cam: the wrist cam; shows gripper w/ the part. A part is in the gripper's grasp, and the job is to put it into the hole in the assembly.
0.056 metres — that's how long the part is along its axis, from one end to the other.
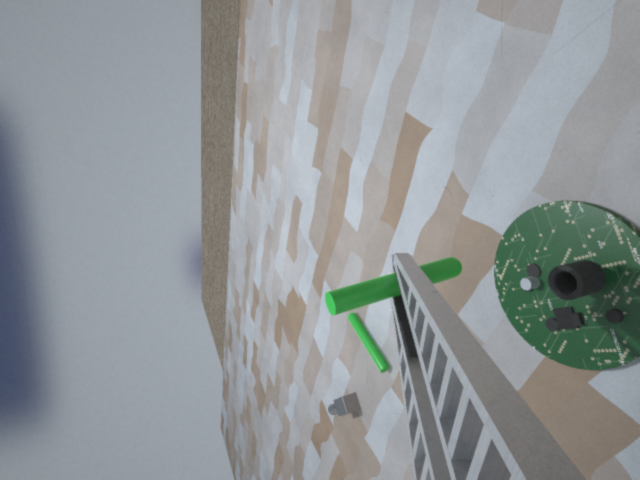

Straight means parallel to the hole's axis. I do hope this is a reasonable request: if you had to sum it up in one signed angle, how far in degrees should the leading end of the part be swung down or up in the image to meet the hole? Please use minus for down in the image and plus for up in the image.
-4°

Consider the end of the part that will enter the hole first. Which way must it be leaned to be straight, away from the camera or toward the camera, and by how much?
Away from the camera, 5°

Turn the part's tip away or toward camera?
away

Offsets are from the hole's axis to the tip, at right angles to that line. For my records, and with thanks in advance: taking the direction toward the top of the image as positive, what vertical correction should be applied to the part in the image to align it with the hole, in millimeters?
-15 mm

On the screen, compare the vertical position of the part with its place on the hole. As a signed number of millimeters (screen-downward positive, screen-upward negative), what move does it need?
+15 mm

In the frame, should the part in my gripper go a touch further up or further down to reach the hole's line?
down

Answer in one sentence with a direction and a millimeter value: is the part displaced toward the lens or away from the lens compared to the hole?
It is displaced 17 mm away from the lens.
